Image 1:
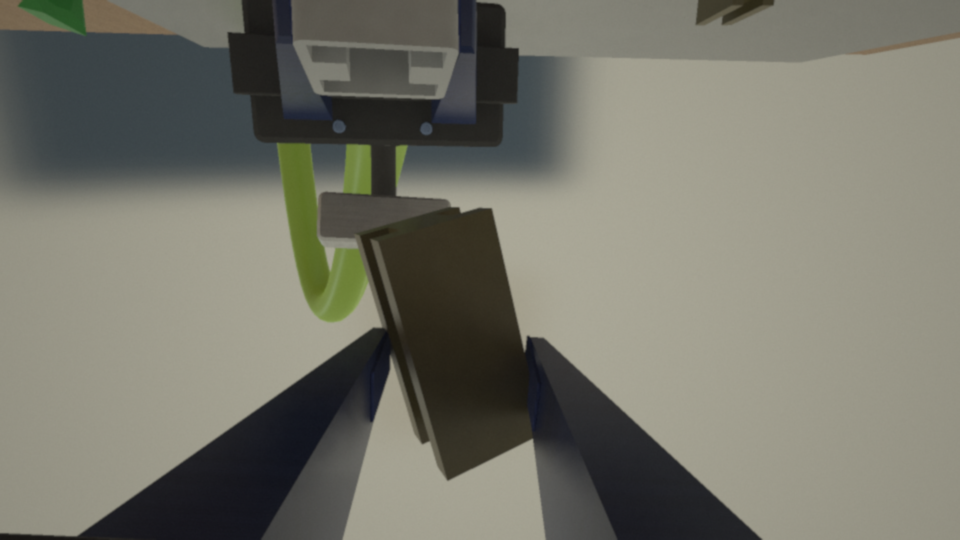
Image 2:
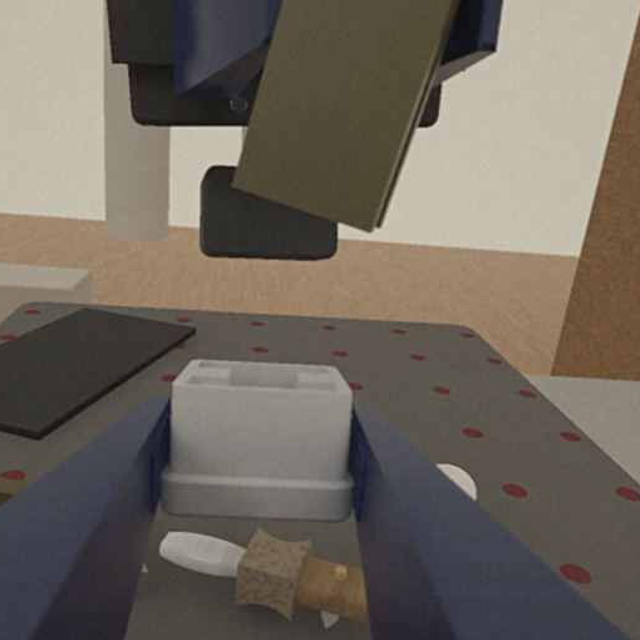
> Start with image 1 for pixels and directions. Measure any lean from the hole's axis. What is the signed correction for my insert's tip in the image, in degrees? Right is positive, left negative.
14°
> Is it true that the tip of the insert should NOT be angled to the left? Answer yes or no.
yes
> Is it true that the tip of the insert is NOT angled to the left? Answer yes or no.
no
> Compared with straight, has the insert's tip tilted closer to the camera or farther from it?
Closer to the camera.
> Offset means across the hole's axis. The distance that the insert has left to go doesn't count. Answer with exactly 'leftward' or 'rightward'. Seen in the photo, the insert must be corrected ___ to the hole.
leftward
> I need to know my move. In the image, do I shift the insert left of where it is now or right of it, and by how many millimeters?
Left of it, 8.1 mm
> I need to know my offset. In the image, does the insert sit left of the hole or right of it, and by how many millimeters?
Right of it, 8.1 mm
